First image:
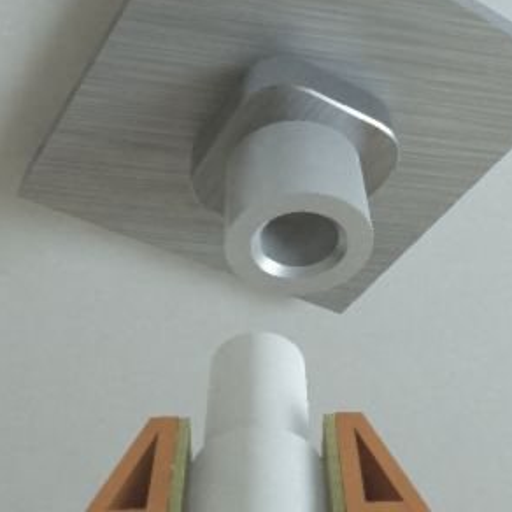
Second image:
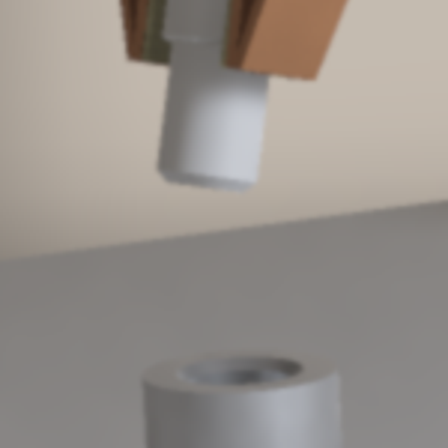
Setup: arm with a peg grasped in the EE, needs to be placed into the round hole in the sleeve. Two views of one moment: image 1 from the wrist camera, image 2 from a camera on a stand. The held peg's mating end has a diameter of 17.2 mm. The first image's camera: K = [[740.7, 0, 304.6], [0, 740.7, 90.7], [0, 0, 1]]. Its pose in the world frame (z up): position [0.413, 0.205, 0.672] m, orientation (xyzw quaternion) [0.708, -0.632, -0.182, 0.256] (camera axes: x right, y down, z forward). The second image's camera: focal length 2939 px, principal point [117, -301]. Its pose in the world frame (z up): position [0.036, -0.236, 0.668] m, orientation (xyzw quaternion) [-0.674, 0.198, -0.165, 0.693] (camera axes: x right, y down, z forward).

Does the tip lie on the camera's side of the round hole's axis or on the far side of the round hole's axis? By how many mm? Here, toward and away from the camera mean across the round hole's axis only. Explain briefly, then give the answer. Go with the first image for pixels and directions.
The first image: tip at [257, 361], round hole at [299, 246]
The second image: tip at [205, 187], round hole at [239, 370]
Let g be the gap along the axis, d the offset away from the first image's camera, and s the offset to the right in the first image
s ≈ -9.5 mm
In the first image it looks 20.0 mm out along the axis: 0.75 g + 0.66 d + 0.03 s = 20.0
In the second image it looks 30.5 mm out along the axis: 0.98 g - 0.13 d - 0.16 s = 30.5
Solving: g = 29.2 mm, d = -2.5 mm
Final answer: Camera's side, 2.5 mm
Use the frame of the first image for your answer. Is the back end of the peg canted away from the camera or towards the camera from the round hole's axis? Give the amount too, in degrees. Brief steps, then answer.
If it were straight, the peg would be seen about 56° from end-on
It's seen about 43° from end-on
Its back end leans 56 - 43 = 13° towards the camera, so its tip points away from the camera
Final answer: Towards, 13°
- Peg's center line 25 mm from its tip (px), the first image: [256, 479]
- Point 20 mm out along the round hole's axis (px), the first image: [305, 323]
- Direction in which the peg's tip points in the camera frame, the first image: [-0.06, -0.39, 0.92]
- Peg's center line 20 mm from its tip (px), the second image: [219, 69]
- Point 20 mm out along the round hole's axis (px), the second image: [233, 250]
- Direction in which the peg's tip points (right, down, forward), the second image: [-0.13, 0.98, -0.16]
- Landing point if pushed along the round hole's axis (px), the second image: [214, 360]
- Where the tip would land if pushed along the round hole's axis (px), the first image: [255, 241]
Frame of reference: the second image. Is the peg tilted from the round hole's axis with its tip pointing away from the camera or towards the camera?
Towards
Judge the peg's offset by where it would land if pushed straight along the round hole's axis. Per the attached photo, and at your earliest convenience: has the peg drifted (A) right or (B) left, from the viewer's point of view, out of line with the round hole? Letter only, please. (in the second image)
B
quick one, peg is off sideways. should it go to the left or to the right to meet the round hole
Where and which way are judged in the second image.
to the right
